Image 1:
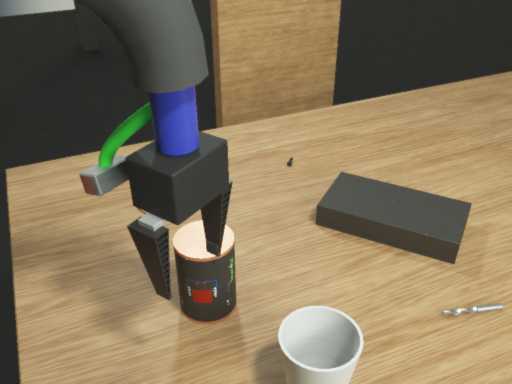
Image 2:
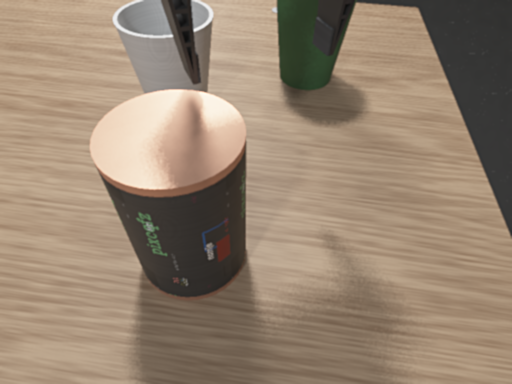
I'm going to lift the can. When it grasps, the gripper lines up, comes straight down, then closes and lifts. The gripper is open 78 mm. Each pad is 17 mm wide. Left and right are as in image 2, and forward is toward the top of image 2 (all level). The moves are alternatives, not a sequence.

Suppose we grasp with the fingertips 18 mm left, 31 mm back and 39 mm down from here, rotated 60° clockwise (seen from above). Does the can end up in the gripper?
No

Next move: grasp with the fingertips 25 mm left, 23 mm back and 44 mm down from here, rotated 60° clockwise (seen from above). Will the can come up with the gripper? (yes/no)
no

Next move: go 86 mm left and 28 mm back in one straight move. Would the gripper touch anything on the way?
No.

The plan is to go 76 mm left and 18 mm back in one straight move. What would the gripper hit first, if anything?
Nothing

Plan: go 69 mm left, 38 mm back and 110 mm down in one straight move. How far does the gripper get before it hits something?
About 9 mm
